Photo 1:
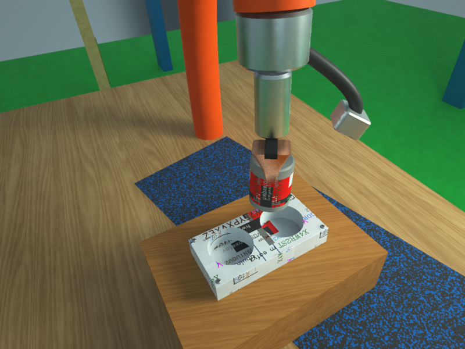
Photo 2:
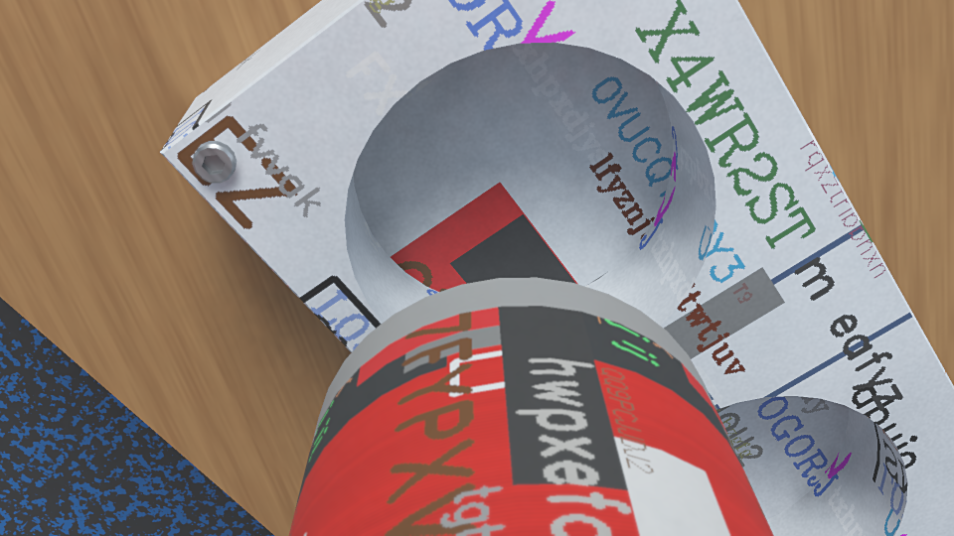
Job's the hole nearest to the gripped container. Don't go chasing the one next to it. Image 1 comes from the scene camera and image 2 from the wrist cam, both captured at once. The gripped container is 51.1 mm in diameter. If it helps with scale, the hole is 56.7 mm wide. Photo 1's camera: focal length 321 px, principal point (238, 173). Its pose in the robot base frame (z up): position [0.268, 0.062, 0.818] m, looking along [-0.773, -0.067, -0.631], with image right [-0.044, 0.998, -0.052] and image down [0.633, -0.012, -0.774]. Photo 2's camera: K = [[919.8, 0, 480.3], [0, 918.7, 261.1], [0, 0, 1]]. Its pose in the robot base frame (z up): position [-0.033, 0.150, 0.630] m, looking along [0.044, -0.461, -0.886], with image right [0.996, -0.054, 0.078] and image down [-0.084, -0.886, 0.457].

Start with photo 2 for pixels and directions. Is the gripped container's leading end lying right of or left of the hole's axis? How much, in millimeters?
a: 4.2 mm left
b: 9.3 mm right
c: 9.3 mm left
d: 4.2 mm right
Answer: c

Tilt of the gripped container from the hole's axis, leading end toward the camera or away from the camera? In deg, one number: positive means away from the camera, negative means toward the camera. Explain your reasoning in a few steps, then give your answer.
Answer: If it were straight, the gripped container would be seen about 39° from end-on
It's seen about 36° from end-on
Its back end leans 39 - 36 = 3° toward the camera, so its leading end points away from the camera
Answer: 3

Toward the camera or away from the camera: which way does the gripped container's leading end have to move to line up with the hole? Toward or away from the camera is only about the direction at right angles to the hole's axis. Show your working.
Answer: Photo 2: leading end at (514, 447), hole at (532, 227)
Photo 1: leading end at (269, 199), hole at (281, 220)
Let g be the gap along the axis, d the offset away from photo 2's camera, and s the offset to the right in photo 2
s ≈ -9.3 mm
In photo 2 it looks 26.8 mm out along the axis: 0.44 g + 0.89 d + 0.07 s = 26.8
In photo 1 it looks 24.9 mm out along the axis: 0.68 g - 0.19 d - 0.71 s = 24.9
Solving: g = 31.2 mm, d = 15.4 mm
Answer: toward

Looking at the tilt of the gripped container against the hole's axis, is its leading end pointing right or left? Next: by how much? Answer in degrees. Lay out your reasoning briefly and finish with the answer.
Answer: Leading end at (514, 447)
10 mm back along its center line: (519, 497)
If it were straight, that would be at (524, 500)
The difference has a component of 3.7 px left
At about 8.31 px/mm, that's 3.7 / 8.31 = 0.4 mm
Its back end leans asin(0.4 / 10) = 2° that way, so its leading end points right
Answer: right, 2 deg
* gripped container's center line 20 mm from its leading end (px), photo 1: (270, 187)
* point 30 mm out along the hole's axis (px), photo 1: (282, 203)
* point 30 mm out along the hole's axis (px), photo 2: (563, 330)
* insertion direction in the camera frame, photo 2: [-0.08, -0.46, 0.89]
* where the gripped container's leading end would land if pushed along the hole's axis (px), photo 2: (493, 324)
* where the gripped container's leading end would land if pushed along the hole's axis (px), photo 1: (268, 216)

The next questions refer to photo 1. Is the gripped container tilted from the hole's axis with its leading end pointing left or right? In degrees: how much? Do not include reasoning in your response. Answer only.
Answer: left, 3 deg
